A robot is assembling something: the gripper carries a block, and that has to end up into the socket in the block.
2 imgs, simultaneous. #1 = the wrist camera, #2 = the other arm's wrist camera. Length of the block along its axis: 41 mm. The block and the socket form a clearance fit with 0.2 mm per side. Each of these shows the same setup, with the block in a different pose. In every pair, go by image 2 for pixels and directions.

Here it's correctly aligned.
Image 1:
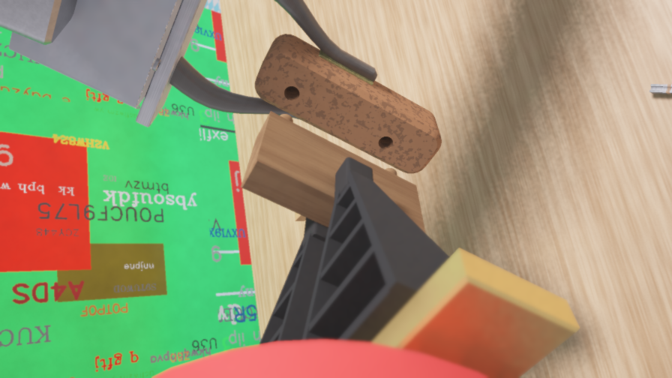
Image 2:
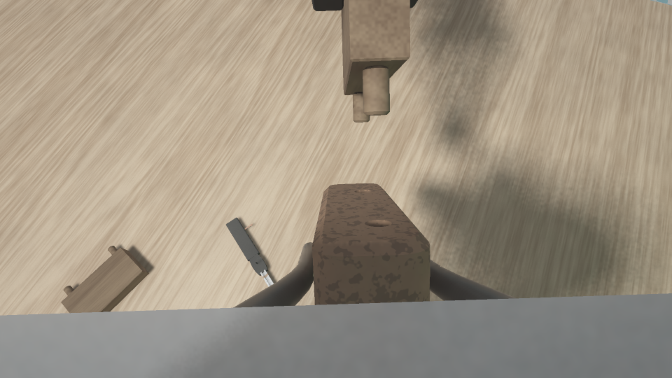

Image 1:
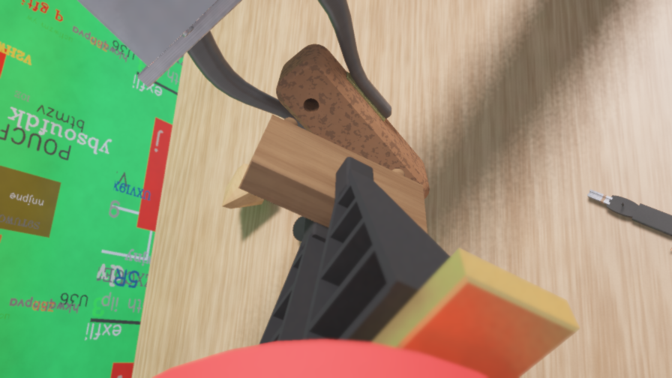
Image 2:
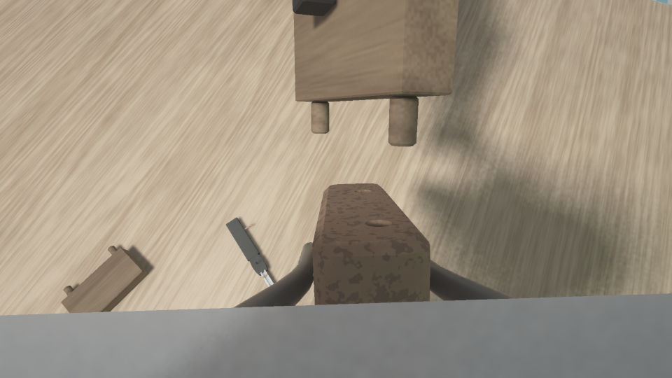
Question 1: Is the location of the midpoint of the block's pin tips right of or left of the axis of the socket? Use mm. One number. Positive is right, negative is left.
-4.1

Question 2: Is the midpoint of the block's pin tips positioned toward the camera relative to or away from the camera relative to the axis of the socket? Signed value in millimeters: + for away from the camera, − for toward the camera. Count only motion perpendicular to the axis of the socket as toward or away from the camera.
-7.0

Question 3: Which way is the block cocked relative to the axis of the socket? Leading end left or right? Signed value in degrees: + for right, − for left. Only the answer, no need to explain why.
-2

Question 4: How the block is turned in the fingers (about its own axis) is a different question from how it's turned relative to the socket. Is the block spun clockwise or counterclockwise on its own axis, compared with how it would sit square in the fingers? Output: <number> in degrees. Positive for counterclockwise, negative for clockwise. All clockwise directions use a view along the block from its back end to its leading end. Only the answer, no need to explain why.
4

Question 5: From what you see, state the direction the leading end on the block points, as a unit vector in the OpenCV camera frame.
[-0.01, 0.98, 0.21]

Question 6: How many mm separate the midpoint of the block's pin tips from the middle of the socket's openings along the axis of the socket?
18.8 mm

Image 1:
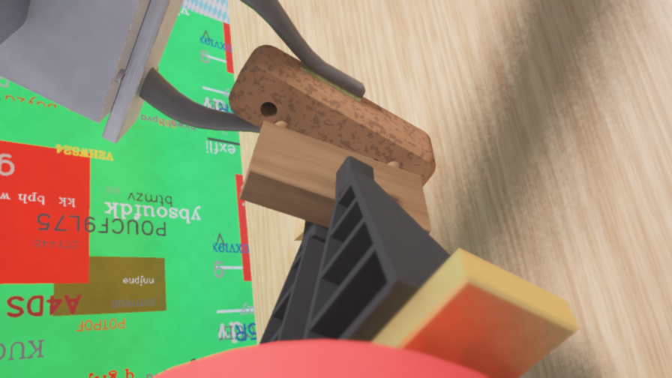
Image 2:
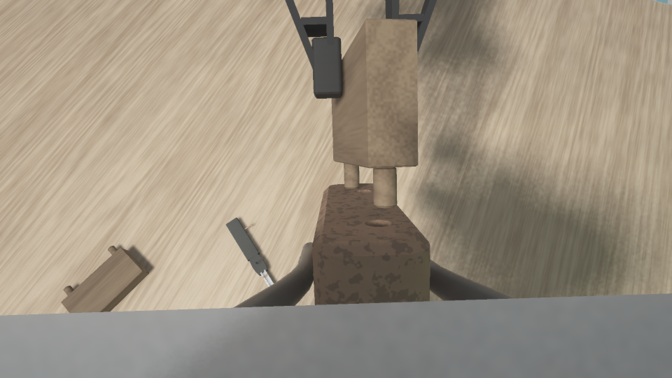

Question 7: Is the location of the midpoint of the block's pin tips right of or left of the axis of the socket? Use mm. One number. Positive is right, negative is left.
-1.1

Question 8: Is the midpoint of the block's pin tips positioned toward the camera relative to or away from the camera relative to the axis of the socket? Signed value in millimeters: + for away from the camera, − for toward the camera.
6.7

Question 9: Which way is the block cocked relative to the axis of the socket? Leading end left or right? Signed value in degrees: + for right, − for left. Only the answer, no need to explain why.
0

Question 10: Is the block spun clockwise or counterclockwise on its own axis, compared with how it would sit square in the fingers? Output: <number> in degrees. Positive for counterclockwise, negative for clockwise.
8

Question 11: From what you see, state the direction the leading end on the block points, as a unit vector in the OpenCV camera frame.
[0.03, 0.99, 0.10]

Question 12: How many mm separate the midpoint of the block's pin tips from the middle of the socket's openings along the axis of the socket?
1.2 mm

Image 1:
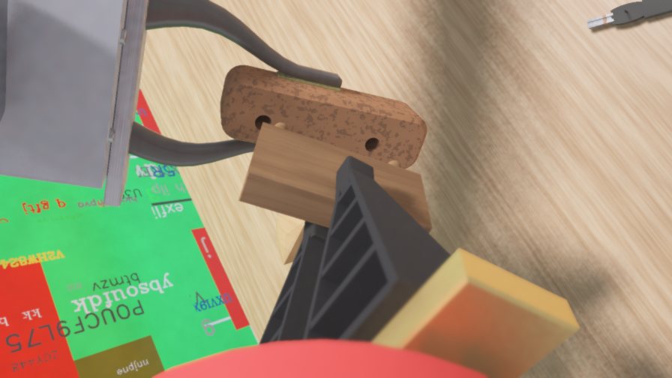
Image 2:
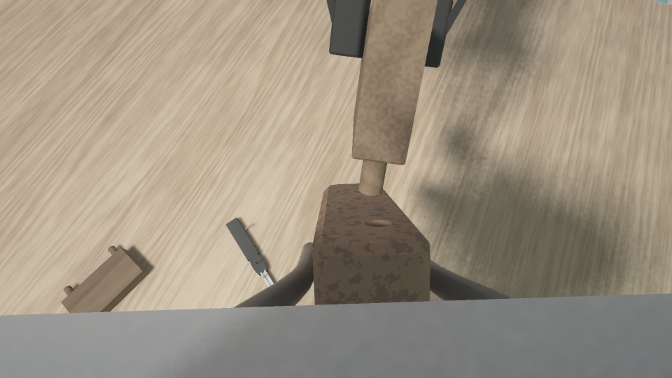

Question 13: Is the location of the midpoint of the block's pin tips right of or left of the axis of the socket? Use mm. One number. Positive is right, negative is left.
-0.4

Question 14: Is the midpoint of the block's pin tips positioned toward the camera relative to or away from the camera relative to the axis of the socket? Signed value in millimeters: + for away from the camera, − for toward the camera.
5.4

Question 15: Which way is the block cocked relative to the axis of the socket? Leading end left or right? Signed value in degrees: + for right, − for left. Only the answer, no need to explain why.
-10

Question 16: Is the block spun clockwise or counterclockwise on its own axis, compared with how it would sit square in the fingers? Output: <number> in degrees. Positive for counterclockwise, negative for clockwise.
10

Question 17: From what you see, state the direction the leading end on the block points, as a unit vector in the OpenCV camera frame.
[-0.12, 0.93, 0.34]

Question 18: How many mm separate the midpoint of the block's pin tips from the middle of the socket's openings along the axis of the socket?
9.9 mm

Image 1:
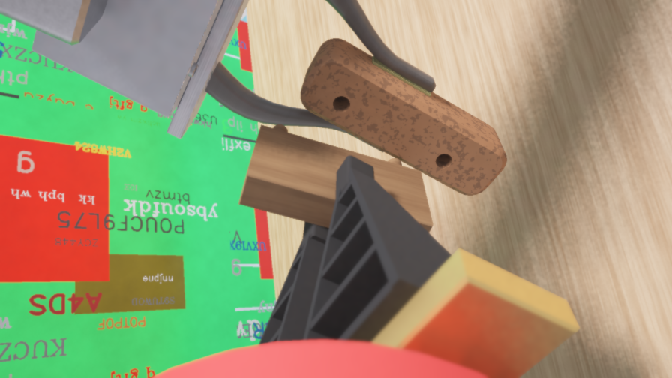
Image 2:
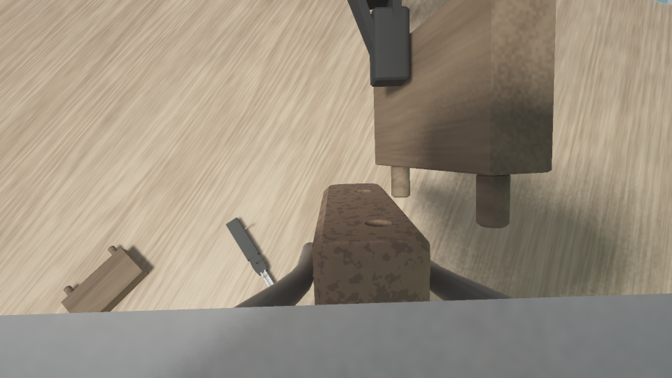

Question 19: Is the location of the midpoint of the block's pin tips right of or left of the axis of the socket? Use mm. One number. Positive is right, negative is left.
17.0

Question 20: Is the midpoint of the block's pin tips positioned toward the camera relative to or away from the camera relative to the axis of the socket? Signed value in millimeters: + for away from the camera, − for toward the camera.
-11.7

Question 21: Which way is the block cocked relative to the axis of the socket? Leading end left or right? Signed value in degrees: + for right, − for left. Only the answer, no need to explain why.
1

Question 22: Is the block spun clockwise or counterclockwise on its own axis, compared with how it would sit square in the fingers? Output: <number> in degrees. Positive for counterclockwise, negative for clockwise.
12

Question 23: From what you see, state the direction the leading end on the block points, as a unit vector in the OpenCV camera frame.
[0.03, 0.99, 0.10]

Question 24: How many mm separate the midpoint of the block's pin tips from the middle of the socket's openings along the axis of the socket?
1.5 mm
